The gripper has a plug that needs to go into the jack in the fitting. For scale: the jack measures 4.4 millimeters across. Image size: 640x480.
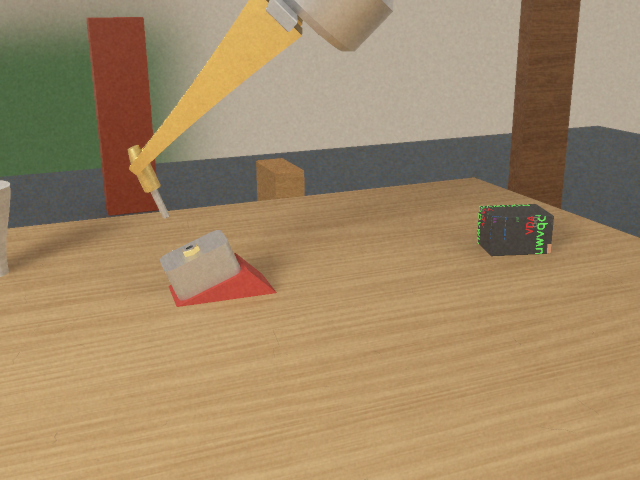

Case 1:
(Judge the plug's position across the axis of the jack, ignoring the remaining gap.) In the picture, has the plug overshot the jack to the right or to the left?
It has overshot to the left.

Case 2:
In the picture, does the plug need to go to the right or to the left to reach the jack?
It needs to go to the right.

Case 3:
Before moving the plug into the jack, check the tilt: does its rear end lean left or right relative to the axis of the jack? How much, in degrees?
right, 1°

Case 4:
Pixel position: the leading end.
[166, 217]

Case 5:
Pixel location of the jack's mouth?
[189, 247]

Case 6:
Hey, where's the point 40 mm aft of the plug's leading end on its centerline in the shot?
[135, 152]

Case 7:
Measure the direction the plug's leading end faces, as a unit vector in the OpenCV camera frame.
[0.35, 0.87, 0.36]

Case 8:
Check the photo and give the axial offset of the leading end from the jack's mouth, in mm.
21.8 mm

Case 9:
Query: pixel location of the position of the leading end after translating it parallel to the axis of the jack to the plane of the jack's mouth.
[182, 249]
